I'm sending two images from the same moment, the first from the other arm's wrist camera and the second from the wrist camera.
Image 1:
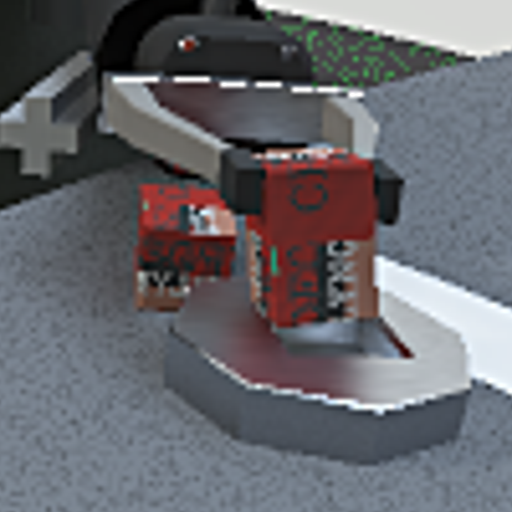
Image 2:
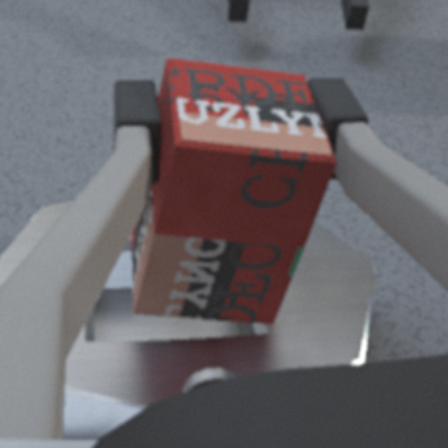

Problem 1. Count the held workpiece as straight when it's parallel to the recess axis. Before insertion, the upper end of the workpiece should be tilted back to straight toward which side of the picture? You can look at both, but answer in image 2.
Left
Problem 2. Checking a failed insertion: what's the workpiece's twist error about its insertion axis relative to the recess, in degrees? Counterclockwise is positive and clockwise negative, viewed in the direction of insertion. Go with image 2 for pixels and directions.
-2°
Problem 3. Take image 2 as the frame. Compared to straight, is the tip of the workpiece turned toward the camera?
No
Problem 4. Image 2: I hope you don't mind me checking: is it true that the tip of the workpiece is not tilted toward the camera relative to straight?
Yes
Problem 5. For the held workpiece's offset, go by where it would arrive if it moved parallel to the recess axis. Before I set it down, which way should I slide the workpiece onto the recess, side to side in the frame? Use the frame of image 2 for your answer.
Left
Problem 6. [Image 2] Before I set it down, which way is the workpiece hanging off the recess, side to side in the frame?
Right
